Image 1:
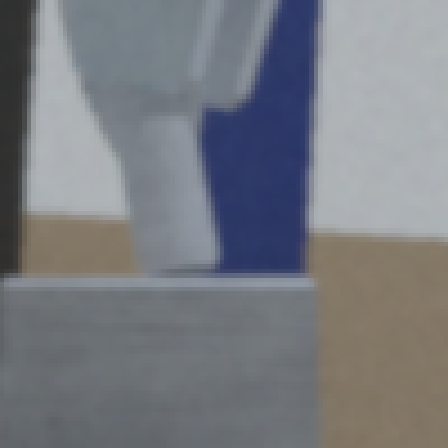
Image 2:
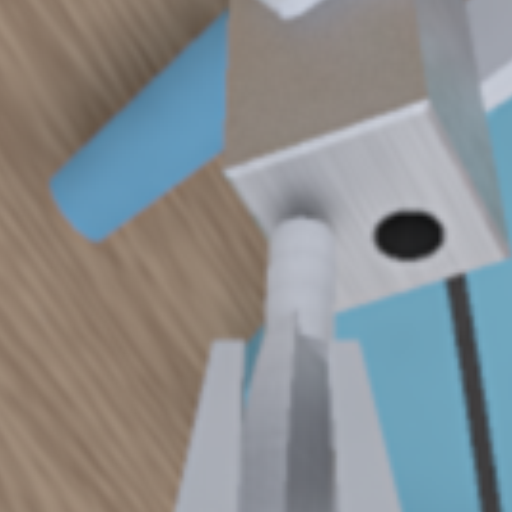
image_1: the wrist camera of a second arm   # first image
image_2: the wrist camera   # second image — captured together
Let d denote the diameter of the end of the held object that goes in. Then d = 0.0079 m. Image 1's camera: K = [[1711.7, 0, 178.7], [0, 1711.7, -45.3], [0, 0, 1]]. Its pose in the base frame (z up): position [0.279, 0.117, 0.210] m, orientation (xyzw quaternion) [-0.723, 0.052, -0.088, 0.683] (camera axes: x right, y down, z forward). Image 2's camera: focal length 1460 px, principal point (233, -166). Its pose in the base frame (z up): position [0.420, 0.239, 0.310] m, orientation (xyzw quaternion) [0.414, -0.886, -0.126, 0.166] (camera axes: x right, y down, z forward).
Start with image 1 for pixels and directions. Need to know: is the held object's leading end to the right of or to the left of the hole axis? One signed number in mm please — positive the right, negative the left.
7
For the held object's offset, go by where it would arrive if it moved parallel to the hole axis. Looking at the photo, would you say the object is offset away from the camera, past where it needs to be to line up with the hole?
Yes
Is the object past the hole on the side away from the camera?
Yes
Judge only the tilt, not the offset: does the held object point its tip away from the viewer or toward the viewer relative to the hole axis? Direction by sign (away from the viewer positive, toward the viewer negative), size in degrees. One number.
-9
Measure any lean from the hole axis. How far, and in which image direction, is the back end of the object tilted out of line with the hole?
11° to the left
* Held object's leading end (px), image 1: (180, 273)
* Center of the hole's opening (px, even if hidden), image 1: (110, 280)
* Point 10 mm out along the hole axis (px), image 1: (111, 169)
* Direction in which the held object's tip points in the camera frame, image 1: [0.19, 0.92, -0.35]
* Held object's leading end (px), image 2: (303, 233)
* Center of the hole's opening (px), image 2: (409, 235)
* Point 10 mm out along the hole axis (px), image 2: (416, 302)
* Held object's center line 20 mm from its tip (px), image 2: (296, 398)
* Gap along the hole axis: 1 mm
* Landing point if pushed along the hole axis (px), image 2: (303, 227)
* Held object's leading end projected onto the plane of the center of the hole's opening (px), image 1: (180, 283)
